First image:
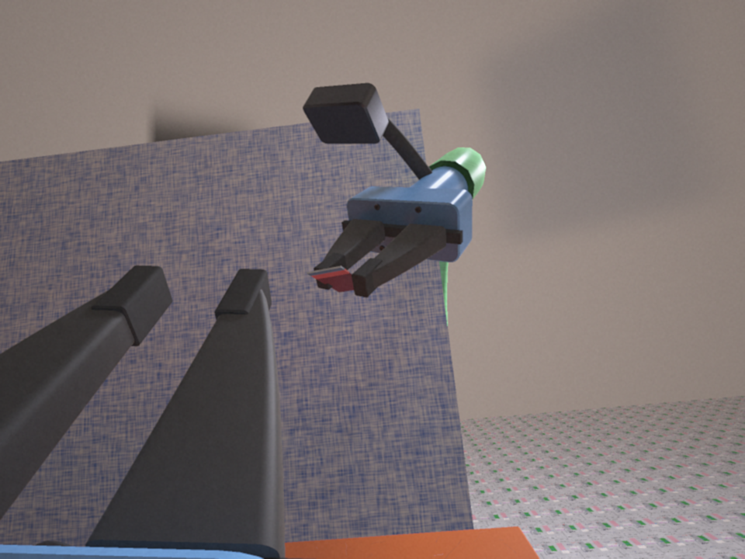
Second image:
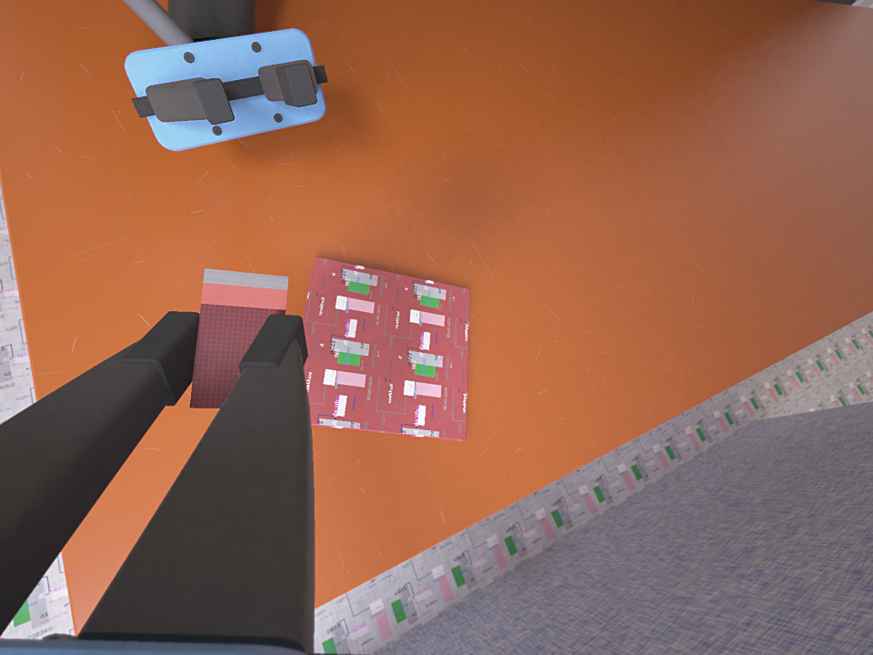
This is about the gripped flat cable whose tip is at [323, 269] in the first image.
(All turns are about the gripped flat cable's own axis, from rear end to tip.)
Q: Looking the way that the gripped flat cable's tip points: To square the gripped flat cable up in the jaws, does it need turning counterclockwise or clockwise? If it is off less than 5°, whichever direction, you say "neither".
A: Counterclockwise
